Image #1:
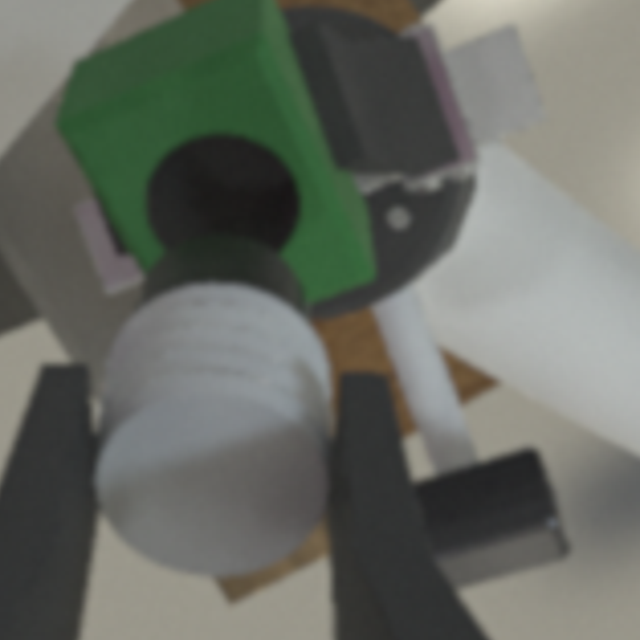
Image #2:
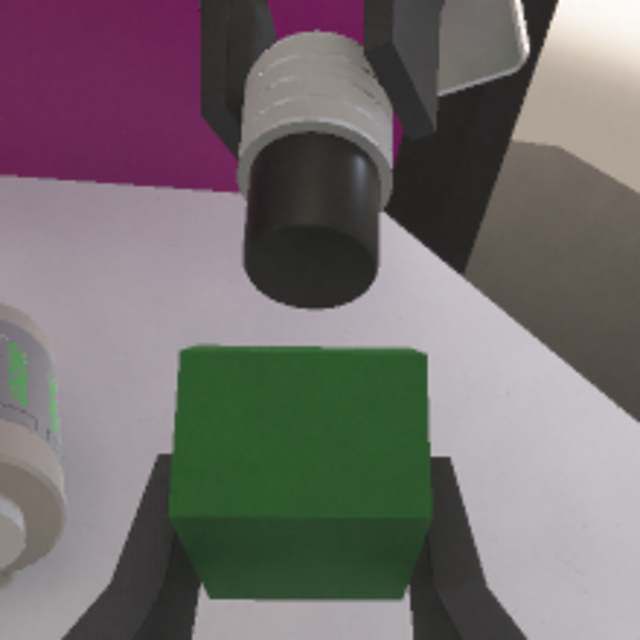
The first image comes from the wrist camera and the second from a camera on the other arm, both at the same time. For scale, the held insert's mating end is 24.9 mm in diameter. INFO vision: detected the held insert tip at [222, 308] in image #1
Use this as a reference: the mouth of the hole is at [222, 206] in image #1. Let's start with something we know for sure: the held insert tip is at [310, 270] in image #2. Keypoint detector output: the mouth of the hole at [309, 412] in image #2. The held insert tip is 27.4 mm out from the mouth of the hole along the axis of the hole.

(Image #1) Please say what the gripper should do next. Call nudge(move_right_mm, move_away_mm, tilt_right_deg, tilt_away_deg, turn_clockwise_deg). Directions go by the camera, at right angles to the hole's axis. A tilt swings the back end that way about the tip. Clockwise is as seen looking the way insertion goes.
nudge(-0.8, -2.1, 0, 3, 0)
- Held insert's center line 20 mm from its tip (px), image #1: [218, 382]
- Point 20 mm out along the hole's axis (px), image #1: [219, 269]
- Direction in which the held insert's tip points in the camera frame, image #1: [-0.01, -0.57, 0.82]
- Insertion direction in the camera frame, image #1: [-0.01, -0.62, 0.78]
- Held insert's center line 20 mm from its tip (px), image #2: [314, 183]
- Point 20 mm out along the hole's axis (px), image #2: [311, 312]
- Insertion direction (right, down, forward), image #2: [0.00, 0.95, -0.32]
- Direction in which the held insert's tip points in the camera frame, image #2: [-0.03, 0.93, -0.37]
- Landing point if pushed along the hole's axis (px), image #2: [308, 406]
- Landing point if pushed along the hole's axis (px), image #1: [227, 218]
